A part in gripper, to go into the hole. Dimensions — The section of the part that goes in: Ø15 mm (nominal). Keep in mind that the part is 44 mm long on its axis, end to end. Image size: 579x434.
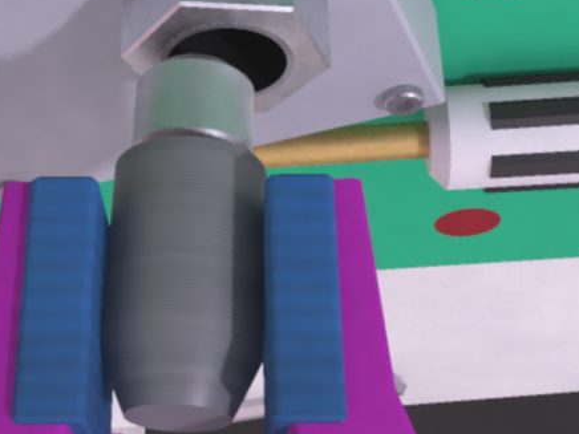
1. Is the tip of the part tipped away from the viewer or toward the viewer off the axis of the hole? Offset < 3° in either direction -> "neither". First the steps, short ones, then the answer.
If it were straight, the part would be seen about 56° from end-on
It's seen about 57° from end-on
Its rear end leans 57 - 56 = 1° away from the viewer, so its tip points toward the viewer
So: neither

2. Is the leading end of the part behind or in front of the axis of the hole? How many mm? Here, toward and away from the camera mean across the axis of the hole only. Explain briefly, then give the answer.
Tip at [195, 77], hole at [226, 63]
Gap along the axis ≈ 2.2 mm
Pushed straight in, it lands at [196, 63]
Its miss has a component of 0.9 px toward the viewer
Scale that way ≈ 4.46 px/mm
Offset = 0.9 / 4.46 = 0.2 mm
So: in front, 0.2 mm

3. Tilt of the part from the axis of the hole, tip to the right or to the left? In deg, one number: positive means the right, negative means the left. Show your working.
Tip at [195, 77]
30 mm back along its center line: [184, 296]
If it were straight, that would be at [194, 296]
The difference has a component of 10.1 px to the left
At about 8.66 px/mm, that's 10.1 / 8.66 = 1.2 mm
Its rear end leans asin(1.2 / 30) = 2° that way, so its tip points to the right
So: 2
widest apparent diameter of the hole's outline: 120 px
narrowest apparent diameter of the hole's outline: 69 px
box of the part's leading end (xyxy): [155, 53, 236, 99]
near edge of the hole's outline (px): [227, 27]
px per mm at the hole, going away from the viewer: 4.5
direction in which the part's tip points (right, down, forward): [0.04, -0.91, 0.42]
